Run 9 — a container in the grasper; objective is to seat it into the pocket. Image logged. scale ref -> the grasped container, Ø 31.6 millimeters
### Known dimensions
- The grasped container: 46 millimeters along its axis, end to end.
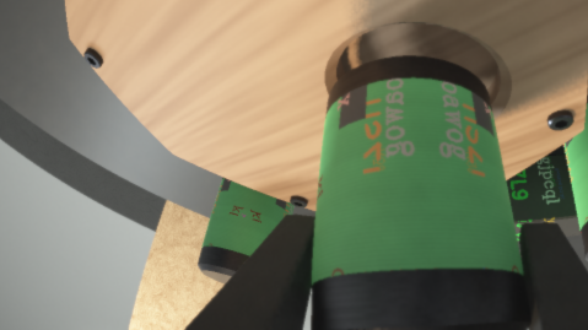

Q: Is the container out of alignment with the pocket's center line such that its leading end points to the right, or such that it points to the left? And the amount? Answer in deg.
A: Left, 5 degrees

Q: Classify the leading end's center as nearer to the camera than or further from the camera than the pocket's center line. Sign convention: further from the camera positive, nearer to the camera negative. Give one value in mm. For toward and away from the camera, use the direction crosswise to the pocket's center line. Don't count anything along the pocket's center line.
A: 1.8

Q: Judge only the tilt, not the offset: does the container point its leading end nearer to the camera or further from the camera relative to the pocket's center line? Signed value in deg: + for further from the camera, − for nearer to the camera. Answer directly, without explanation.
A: -1

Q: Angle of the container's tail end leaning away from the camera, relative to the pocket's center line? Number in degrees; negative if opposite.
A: 1

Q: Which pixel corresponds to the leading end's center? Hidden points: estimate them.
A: (408, 102)

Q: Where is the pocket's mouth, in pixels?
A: (417, 92)

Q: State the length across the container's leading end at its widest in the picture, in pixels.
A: 139 px

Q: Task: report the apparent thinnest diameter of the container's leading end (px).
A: 84 px

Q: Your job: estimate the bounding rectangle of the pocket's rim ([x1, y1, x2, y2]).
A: [335, 31, 501, 137]

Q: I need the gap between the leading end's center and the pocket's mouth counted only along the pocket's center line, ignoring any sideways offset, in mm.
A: 1.4 mm

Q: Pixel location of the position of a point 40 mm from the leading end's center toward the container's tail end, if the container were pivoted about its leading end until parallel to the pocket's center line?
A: (395, 309)

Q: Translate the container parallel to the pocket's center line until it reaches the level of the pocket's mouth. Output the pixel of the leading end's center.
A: (409, 97)
